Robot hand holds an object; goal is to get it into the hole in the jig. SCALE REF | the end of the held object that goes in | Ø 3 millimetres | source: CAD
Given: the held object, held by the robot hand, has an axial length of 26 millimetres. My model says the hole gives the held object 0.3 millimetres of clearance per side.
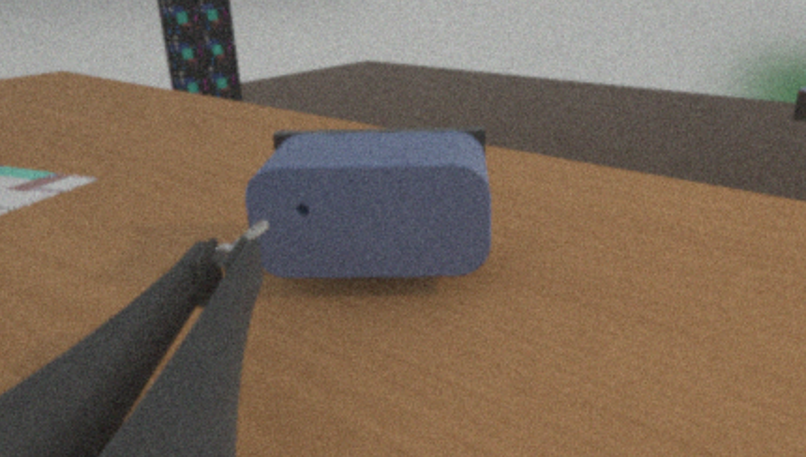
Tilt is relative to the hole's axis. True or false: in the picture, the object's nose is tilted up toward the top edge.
False
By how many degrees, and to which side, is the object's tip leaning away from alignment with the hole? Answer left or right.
7 degrees, right
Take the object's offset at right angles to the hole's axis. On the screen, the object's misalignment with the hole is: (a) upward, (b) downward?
(b) downward
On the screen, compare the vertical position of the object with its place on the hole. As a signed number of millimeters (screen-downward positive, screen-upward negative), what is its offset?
+1.6 mm
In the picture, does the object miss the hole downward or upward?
It misses downward in the picture.
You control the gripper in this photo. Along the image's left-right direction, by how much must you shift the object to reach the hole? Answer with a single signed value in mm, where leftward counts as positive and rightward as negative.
-9.4 mm
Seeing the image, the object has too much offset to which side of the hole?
The left
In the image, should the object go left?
No
